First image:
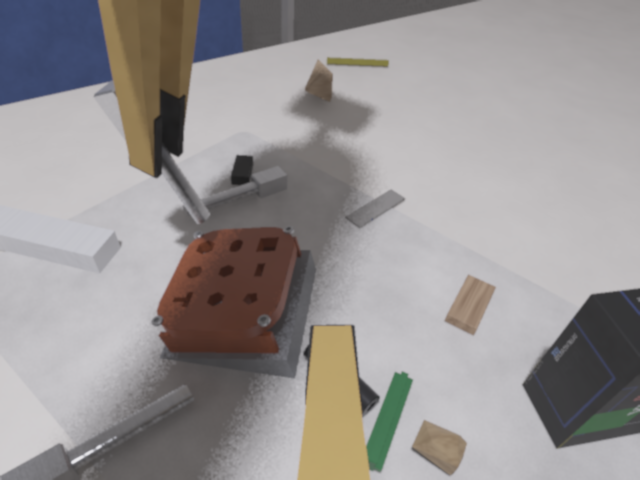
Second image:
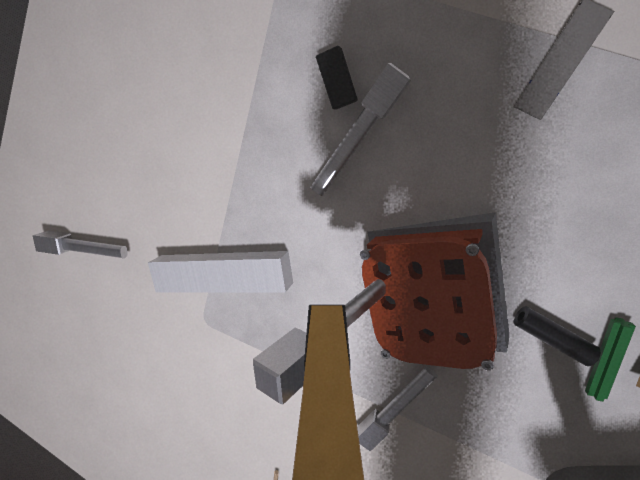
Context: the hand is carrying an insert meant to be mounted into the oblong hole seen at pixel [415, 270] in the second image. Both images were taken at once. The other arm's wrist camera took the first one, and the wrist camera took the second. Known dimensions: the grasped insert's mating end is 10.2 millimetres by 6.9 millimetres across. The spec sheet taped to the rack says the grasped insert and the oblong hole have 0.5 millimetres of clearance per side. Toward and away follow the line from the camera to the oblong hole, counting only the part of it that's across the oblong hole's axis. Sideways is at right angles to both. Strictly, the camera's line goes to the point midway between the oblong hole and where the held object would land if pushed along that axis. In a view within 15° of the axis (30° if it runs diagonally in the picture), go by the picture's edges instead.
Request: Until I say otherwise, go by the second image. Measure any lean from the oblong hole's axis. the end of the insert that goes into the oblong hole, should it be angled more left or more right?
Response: left

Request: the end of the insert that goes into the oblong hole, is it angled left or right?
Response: right

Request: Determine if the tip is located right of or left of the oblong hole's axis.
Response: left

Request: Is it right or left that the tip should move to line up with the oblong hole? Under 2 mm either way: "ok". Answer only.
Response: right

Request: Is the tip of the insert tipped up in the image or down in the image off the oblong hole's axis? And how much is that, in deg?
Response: up, 2.6°

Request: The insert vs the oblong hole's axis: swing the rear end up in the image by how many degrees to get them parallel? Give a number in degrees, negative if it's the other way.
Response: 2.6

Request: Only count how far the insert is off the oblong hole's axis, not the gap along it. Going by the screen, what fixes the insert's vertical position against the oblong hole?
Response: Bring it higher

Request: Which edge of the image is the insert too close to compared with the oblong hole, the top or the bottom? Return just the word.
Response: bottom

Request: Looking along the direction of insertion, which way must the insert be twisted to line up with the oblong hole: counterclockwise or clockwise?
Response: counterclockwise
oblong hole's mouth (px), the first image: x=236, y=245
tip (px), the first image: x=203, y=218
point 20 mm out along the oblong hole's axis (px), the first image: x=225, y=221
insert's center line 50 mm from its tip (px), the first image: x=153, y=146
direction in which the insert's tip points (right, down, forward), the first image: [0.34, 0.70, 0.63]
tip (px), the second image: x=379, y=287
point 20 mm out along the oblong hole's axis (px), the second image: x=404, y=285
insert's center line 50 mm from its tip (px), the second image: x=322, y=335
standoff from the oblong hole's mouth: 23.3 mm
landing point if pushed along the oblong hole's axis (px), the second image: x=394, y=270
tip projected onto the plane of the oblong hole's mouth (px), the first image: x=217, y=246

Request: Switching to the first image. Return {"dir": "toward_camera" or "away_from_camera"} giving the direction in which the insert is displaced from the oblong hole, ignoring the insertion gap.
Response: {"dir": "away_from_camera"}

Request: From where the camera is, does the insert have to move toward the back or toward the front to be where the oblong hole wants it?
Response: front

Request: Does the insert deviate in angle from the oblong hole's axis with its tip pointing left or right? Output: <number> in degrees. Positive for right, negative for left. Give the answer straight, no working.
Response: 8.2
